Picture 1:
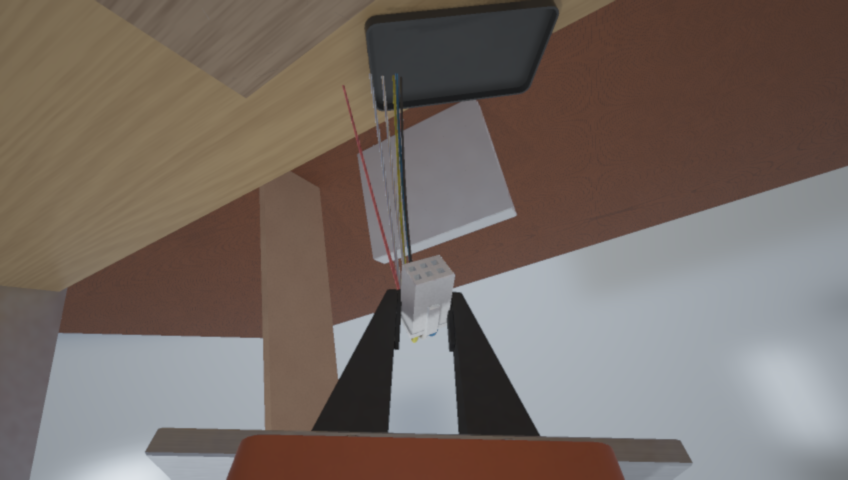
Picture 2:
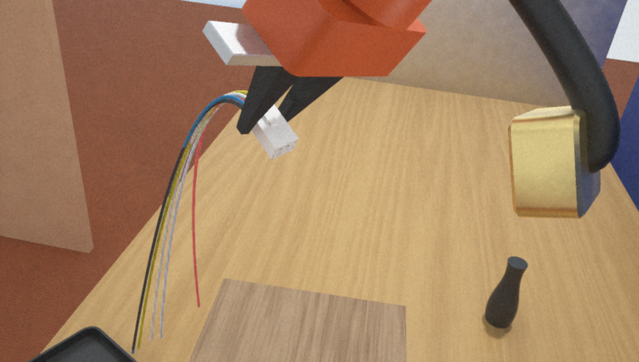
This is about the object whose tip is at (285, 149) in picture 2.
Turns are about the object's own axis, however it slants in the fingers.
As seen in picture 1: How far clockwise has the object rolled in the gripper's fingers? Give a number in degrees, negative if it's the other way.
-26
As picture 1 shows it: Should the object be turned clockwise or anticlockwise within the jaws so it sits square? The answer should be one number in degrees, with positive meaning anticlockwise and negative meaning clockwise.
-26
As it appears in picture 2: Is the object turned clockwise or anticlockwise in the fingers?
Anticlockwise
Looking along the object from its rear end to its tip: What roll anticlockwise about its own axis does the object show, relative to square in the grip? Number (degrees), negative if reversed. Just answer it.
-26
